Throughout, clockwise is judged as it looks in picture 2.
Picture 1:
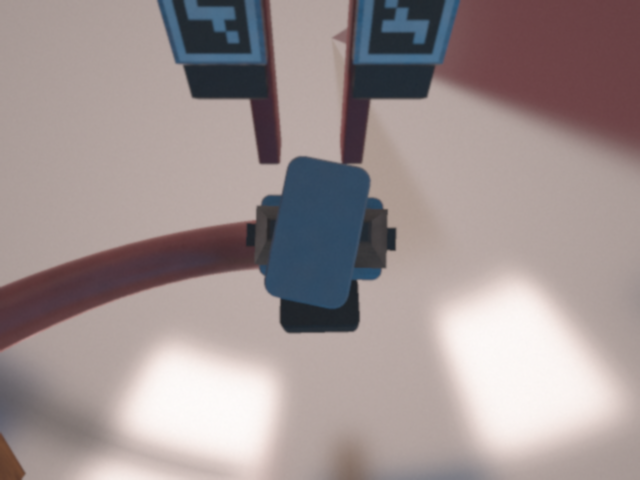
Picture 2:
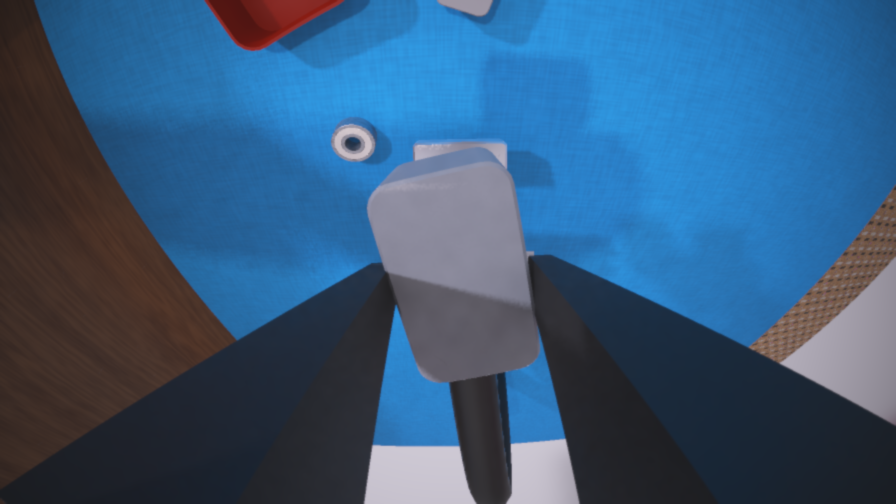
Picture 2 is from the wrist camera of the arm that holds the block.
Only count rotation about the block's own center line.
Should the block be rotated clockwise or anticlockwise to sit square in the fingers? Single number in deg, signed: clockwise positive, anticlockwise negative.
10
